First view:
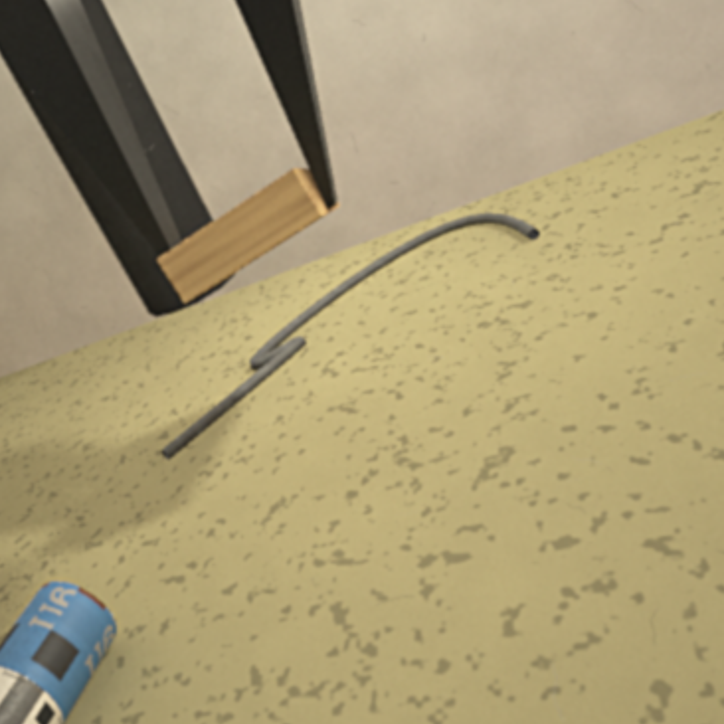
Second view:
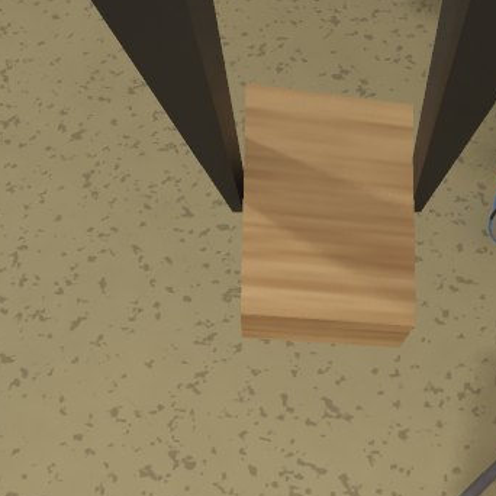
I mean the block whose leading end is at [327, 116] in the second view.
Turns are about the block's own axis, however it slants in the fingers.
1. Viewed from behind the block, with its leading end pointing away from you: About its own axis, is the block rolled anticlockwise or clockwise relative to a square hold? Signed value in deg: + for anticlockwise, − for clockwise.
-8
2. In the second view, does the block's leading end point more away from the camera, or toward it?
away
